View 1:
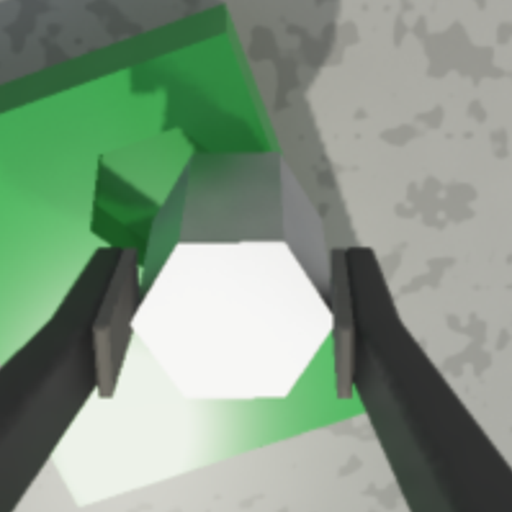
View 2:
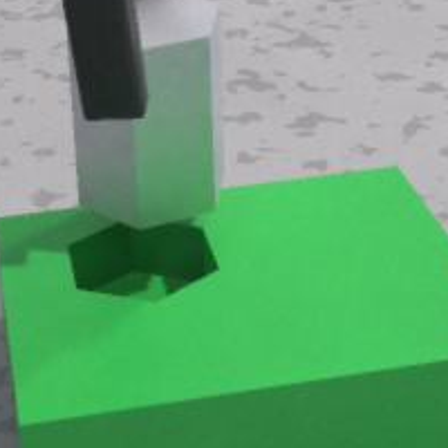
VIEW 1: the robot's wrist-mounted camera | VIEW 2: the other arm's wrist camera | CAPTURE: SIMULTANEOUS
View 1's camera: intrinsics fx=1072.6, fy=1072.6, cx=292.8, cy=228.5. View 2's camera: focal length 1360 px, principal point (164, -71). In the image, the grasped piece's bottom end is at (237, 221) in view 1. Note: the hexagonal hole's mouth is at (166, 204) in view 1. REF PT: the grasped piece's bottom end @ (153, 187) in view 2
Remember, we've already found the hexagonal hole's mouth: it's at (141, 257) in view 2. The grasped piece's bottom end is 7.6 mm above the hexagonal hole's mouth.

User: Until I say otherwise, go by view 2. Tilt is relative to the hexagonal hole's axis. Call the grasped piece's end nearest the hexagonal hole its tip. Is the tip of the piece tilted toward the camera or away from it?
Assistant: away

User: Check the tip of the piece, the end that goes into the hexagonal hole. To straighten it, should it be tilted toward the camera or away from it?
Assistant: Toward the camera

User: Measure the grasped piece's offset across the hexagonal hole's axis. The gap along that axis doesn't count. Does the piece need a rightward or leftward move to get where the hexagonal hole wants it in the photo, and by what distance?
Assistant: Leftward, 2.9 mm

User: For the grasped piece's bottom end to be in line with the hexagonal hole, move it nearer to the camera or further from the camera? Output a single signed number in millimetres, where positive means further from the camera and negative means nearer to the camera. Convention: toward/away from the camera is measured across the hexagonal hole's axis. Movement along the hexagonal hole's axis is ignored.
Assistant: -12.6

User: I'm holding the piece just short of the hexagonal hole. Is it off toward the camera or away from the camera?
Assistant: It's off away from the camera.
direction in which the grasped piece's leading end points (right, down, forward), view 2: [0.04, 0.94, 0.34]
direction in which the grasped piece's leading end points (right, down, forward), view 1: [-0.03, -0.43, 0.90]
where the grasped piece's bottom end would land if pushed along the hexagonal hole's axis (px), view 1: (236, 204)

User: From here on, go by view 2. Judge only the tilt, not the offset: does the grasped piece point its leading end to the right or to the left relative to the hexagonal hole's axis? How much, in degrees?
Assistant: 0 deg

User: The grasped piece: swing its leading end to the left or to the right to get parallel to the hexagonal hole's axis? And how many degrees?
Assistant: 0 deg
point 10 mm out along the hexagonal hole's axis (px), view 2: (139, 209)
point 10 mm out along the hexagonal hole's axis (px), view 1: (163, 227)
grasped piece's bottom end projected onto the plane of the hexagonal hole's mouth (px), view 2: (154, 221)
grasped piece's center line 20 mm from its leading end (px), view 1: (235, 273)

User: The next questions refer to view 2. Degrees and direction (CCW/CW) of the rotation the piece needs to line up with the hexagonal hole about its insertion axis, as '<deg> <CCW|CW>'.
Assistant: 19 CCW

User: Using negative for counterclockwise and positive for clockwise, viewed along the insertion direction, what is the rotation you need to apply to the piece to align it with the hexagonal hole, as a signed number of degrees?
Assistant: -19°
